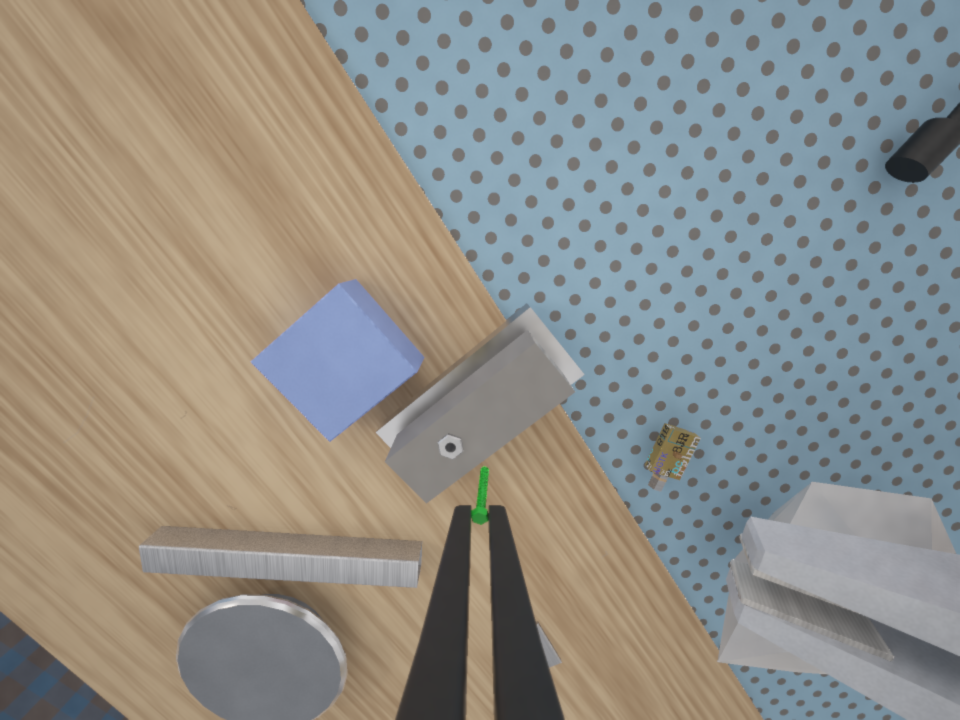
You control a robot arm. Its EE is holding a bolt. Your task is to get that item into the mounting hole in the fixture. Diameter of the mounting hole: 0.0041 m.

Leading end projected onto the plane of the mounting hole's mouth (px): [484, 449]
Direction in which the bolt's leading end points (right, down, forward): [0.08, -0.41, 0.91]
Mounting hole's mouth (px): [450, 447]
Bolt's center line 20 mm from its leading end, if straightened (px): [485, 505]
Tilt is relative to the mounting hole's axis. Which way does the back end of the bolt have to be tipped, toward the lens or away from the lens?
Toward the lens
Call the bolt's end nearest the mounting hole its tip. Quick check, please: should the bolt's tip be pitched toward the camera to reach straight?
No
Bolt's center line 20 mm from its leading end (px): [480, 514]
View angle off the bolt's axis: 39°
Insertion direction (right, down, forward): [0.00, -0.26, 0.96]
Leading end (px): [484, 469]
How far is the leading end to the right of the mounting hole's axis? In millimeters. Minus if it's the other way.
12.5
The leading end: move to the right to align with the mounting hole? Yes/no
No
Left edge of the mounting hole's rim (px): [444, 447]
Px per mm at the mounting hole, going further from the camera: 2.5
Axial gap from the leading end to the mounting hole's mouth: 14.8 mm
